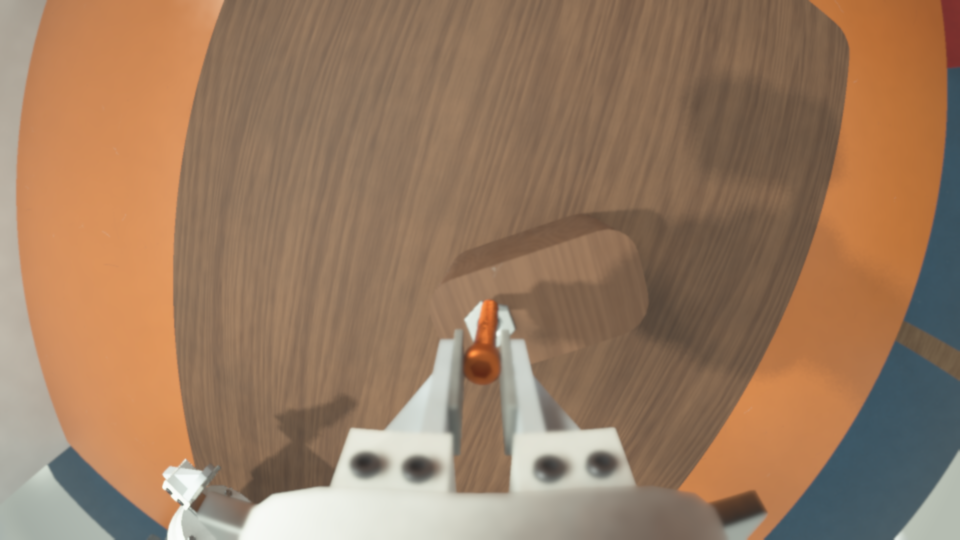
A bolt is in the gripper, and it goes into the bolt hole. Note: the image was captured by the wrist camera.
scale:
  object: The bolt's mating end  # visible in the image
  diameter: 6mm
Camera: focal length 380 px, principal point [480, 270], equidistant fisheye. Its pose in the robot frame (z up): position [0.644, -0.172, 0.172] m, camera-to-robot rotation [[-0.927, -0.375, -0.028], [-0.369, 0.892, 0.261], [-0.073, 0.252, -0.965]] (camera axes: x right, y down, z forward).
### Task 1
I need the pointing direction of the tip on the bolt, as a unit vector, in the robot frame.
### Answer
[0.00, 0.00, -1.00]
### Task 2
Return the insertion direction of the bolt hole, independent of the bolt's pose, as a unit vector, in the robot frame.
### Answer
[0.00, 0.00, -1.00]
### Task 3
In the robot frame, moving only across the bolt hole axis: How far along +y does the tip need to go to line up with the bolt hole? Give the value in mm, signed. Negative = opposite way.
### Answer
8
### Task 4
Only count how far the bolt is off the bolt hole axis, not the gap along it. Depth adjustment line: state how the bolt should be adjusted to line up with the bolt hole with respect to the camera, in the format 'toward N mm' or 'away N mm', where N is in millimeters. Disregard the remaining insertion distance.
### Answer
away 8 mm
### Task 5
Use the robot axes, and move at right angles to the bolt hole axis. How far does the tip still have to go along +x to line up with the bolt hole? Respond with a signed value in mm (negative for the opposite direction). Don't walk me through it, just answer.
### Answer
-3
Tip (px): [490, 307]
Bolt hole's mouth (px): [490, 325]
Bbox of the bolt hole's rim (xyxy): [479, 315, 500, 335]
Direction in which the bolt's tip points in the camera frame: [0.07, -0.25, 0.96]
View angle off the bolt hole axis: 23 degrees
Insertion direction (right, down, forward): [0.07, -0.25, 0.96]
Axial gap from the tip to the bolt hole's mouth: 4 mm
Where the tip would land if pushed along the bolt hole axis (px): [490, 303]
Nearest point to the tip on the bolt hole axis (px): [489, 330]
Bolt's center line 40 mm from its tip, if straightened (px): [481, 366]
